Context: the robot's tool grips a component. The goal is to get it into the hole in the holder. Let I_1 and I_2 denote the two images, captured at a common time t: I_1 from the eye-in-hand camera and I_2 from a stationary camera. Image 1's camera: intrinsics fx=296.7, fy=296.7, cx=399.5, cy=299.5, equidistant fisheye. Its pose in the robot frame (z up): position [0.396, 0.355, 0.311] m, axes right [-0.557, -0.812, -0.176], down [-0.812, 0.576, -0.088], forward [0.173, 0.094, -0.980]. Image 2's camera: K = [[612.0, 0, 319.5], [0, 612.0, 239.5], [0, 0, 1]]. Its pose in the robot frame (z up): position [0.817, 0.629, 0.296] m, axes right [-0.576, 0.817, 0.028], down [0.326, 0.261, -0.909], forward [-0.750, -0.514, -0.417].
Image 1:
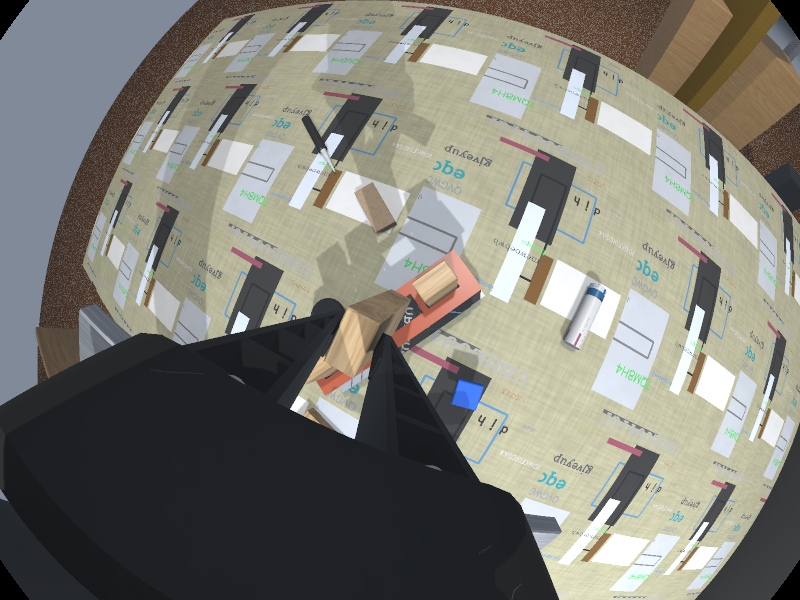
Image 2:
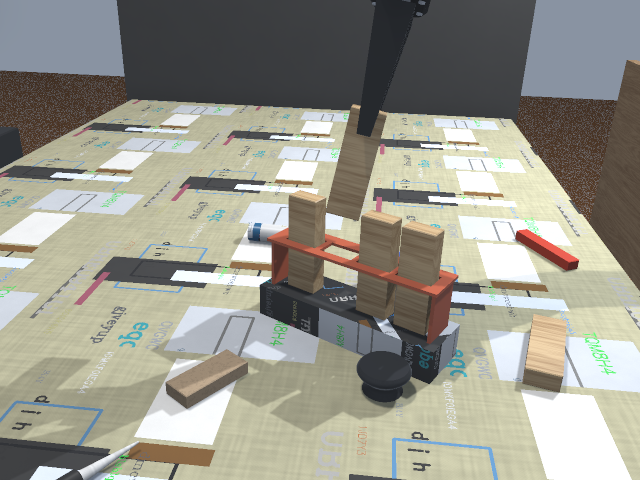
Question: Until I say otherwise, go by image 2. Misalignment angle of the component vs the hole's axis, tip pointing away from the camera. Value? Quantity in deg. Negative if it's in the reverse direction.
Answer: -4
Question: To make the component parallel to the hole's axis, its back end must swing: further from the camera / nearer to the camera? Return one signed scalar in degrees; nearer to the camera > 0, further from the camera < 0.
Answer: 4
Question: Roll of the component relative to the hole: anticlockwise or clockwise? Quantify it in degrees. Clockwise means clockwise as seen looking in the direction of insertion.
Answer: Anticlockwise, 27 degrees
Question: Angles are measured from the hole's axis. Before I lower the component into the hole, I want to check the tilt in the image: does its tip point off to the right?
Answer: No
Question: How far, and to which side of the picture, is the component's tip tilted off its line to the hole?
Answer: 11° to the left
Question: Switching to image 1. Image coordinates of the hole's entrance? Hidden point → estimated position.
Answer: (401, 313)
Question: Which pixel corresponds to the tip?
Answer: (392, 311)
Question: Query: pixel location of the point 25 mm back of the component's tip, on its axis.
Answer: (384, 318)
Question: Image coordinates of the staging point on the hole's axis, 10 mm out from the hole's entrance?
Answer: (398, 313)
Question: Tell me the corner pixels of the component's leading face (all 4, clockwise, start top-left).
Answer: (392, 290), (410, 299), (393, 332), (376, 323)
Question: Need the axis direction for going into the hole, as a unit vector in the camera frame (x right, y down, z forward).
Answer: [0.18, 0.09, 0.98]
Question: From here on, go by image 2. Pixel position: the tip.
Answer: (342, 214)
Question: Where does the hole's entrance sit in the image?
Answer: (341, 251)
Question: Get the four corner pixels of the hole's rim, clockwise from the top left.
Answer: (319, 249), (332, 242), (362, 252), (350, 260)
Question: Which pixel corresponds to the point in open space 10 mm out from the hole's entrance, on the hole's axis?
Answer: (341, 240)
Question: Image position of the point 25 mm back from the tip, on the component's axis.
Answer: (350, 185)
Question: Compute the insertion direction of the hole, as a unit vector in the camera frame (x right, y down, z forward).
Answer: [-0.03, 0.91, 0.42]
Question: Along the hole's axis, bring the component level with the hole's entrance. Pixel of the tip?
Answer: (341, 251)
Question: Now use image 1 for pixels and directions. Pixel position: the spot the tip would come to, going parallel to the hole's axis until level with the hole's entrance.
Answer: (401, 313)
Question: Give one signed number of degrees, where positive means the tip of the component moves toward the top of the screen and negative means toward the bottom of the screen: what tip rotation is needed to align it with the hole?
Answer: -12
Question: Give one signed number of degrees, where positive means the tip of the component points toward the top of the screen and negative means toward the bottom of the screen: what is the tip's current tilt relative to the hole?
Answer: 12
